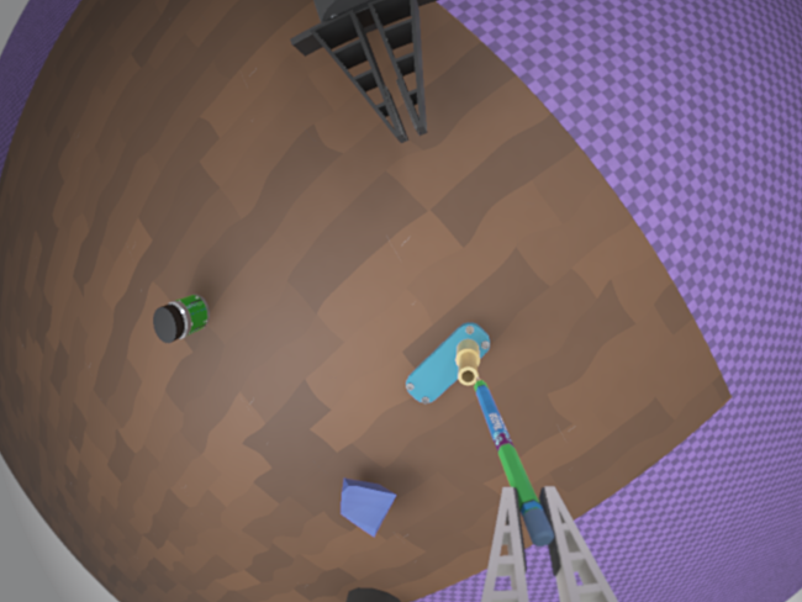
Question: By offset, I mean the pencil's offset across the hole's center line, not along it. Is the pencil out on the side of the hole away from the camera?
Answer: No
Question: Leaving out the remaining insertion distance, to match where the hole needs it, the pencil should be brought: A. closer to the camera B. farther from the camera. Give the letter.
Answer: B
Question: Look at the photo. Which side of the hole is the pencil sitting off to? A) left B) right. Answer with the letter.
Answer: B
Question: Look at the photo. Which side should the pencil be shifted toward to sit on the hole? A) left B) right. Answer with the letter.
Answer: A
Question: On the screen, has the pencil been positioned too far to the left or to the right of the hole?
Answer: It has been positioned too far to the right.
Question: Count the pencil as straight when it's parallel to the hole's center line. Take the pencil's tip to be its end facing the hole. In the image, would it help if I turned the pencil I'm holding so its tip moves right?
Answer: Yes
